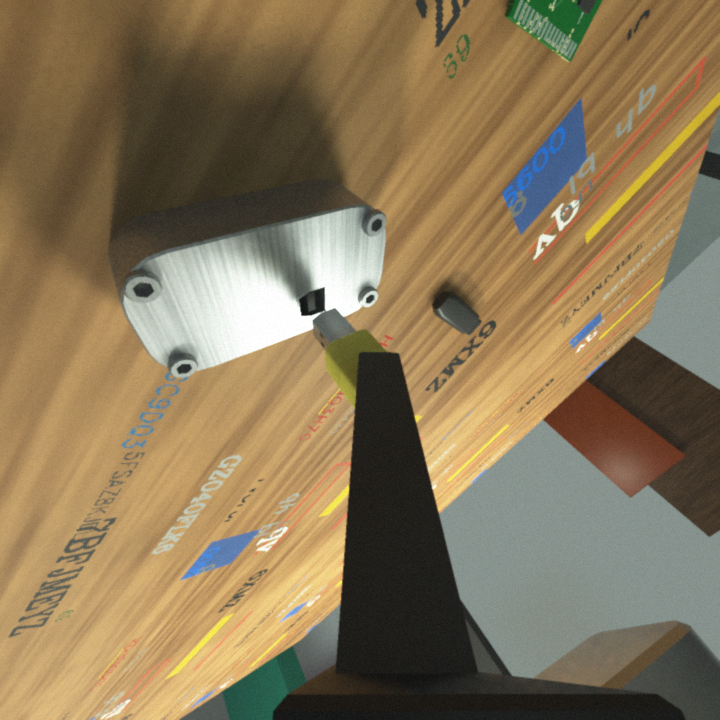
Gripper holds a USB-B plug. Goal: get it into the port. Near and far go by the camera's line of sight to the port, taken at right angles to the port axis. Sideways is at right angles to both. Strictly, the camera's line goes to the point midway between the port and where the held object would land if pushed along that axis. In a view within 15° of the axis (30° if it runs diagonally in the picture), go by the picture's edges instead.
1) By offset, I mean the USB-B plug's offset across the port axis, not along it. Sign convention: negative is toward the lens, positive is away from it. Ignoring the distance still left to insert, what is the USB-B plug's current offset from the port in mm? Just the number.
2.9

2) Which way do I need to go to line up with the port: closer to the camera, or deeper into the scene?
Closer to the camera.

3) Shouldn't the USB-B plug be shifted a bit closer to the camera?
Yes
